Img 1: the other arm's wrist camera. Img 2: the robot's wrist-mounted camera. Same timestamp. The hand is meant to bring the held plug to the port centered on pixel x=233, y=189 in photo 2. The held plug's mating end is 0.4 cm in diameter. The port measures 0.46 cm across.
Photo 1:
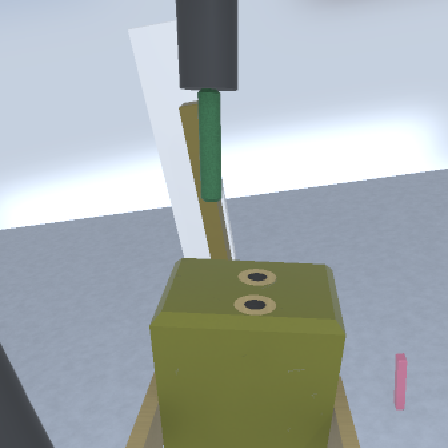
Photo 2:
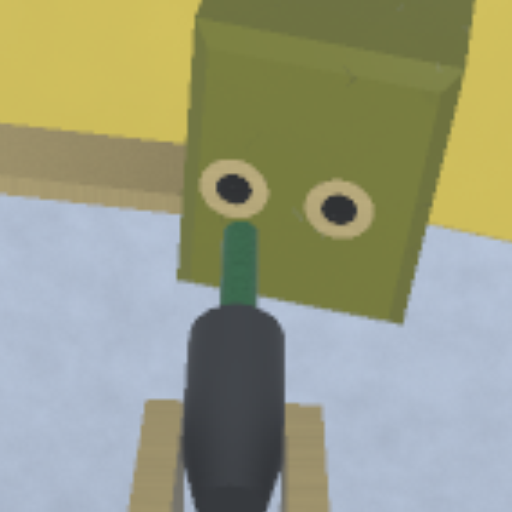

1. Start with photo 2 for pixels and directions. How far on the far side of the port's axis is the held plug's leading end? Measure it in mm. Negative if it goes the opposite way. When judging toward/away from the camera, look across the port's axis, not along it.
-9.5
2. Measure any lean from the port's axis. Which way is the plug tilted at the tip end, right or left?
Left
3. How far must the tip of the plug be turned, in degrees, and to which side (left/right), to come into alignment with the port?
9 degrees, right
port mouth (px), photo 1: [255, 304]
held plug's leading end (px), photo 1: [211, 201]
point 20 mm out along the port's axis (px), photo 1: [258, 206]
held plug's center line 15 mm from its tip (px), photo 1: [209, 109]
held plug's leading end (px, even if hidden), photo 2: [240, 231]
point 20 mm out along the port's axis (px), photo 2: [201, 290]
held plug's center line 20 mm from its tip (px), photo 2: [236, 354]
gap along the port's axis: 19.4 mm
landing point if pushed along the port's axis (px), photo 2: [270, 133]
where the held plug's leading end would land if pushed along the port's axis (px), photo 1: [213, 294]
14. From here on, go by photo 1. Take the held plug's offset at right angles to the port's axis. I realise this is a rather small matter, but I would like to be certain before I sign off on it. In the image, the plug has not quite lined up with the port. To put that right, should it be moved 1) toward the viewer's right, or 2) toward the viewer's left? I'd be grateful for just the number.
1
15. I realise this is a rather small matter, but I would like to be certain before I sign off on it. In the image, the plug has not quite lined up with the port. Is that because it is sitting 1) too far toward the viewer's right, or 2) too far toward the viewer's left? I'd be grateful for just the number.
2
